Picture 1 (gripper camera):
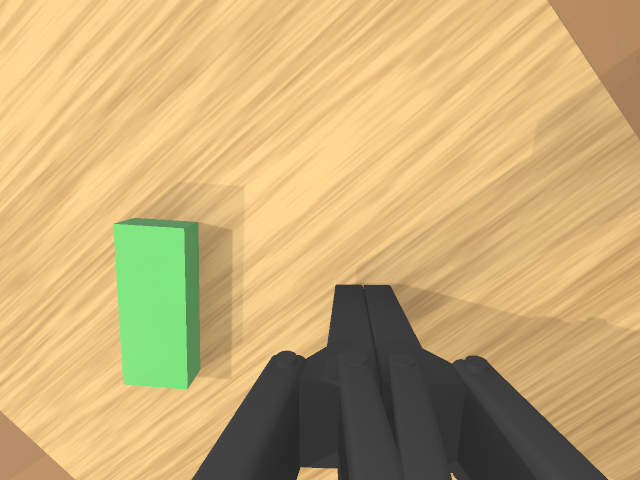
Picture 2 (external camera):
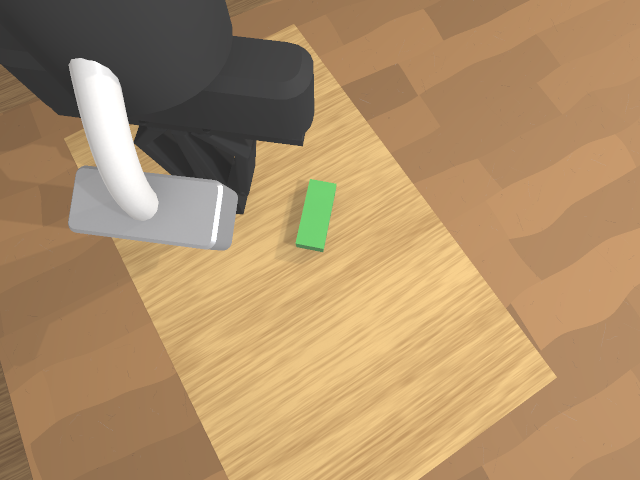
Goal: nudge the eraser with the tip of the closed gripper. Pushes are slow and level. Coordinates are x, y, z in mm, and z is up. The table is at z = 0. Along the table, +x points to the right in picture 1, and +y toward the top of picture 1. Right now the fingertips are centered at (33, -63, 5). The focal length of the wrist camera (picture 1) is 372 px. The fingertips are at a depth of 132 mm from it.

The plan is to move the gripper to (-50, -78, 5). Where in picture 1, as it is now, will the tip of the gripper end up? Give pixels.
(136, 349)

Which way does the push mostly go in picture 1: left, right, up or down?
left

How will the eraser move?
It slides, and turns clockwise by about 50° (seen from above).

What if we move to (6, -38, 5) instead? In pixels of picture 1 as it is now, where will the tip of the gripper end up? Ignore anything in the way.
(284, 245)

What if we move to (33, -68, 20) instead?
(364, 348)
